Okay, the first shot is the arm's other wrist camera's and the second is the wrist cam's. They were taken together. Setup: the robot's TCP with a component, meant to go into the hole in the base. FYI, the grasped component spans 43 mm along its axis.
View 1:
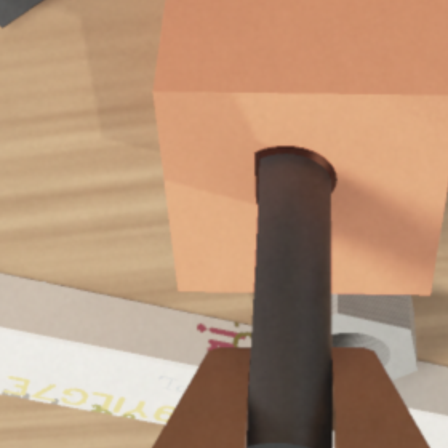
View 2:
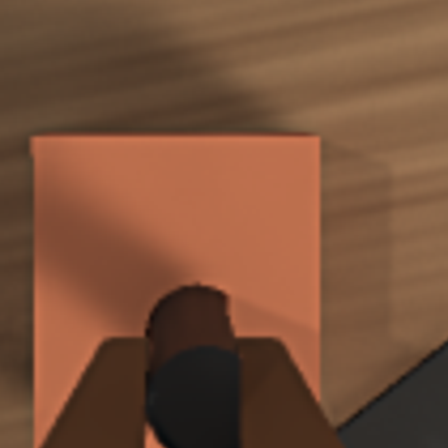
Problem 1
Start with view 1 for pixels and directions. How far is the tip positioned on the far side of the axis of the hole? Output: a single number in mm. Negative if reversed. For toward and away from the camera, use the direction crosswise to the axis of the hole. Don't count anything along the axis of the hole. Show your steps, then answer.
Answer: Tip at [286, 183], hole at [286, 179]
Gap along the axis ≈ 0.2 mm
Pushed straight in, it lands at [286, 182]
Its miss has a component of 3.5 px to the far side
Scale that way ≈ 4.55 px/mm
Offset = 3.5 / 4.55 = 0.8 mm
=> 0.8
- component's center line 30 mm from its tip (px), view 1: [281, 368]
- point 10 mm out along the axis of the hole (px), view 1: [284, 235]
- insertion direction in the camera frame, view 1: [0.02, -0.75, 0.66]
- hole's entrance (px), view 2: [196, 335]
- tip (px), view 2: [196, 330]
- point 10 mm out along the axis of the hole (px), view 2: [198, 349]
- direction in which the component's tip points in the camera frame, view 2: [-0.02, -0.02, 1.00]
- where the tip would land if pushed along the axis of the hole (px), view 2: [196, 330]
